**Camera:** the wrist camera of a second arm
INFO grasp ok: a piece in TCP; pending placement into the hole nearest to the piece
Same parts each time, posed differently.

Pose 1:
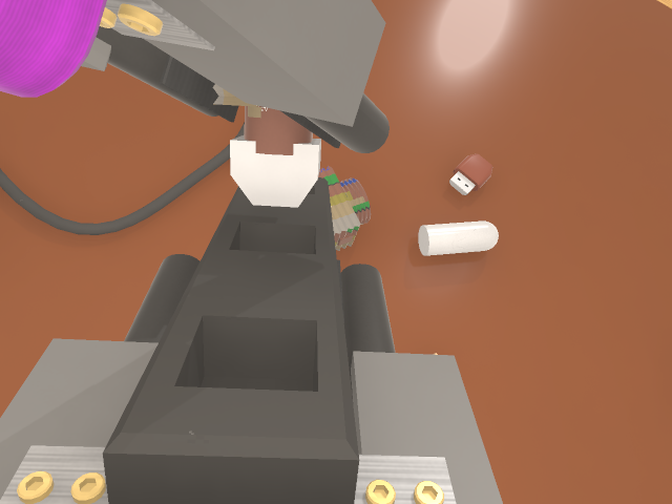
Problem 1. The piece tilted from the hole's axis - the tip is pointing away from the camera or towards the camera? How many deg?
6 degrees towards
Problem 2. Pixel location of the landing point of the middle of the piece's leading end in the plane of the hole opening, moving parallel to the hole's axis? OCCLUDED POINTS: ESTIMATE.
[276, 232]
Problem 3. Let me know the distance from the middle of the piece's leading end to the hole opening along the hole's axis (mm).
9.3

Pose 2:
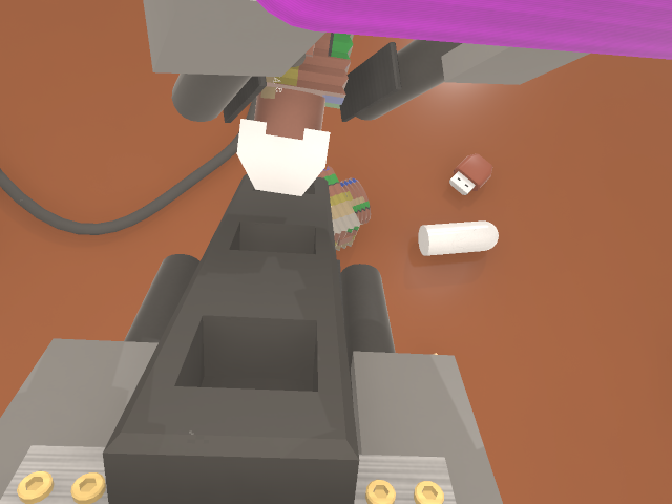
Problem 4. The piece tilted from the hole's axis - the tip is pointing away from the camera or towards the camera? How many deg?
11 degrees towards
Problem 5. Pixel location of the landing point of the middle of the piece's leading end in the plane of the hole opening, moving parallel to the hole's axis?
[278, 234]
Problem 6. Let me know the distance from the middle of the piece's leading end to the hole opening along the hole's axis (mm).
13.1

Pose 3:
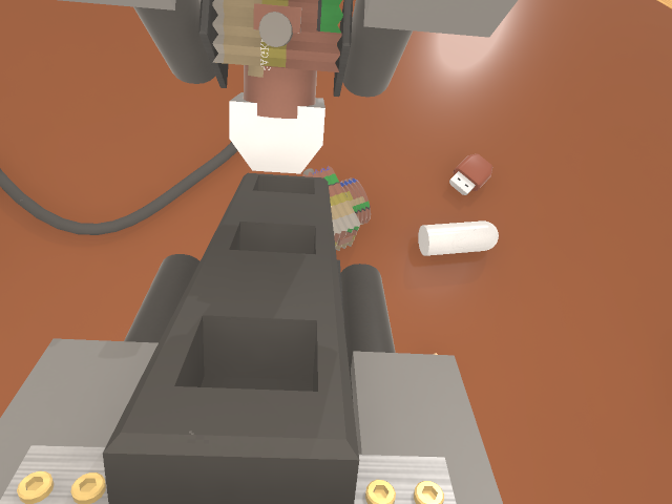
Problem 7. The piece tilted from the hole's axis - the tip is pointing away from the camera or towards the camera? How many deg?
0 degrees
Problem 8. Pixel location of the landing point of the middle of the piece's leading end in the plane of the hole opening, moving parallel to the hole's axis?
[275, 236]
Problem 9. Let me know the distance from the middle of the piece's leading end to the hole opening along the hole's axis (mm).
20.7

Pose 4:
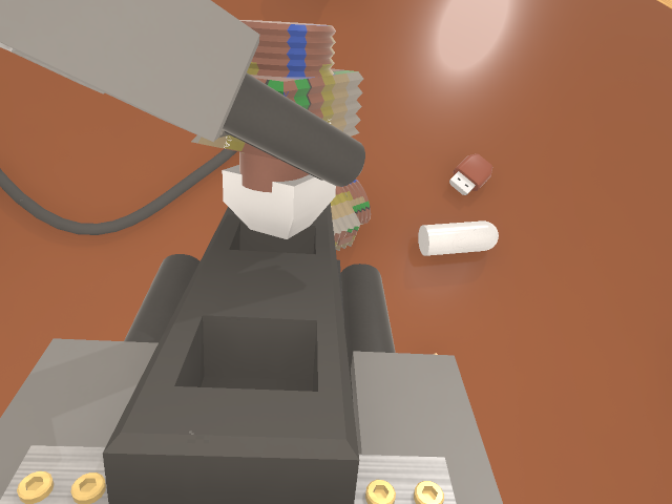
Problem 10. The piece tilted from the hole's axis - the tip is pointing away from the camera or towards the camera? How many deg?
2 degrees away
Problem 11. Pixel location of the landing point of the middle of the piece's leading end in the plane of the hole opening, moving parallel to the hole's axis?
[280, 232]
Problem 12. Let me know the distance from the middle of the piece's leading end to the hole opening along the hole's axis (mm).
1.7

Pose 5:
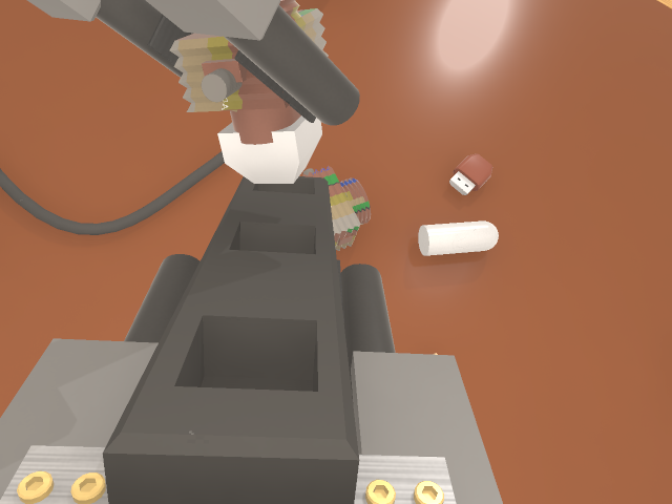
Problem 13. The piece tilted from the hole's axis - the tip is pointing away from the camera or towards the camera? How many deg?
8 degrees away
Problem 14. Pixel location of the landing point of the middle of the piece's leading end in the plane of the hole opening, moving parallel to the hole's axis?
[279, 217]
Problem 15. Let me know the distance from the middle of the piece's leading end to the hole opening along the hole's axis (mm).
14.0
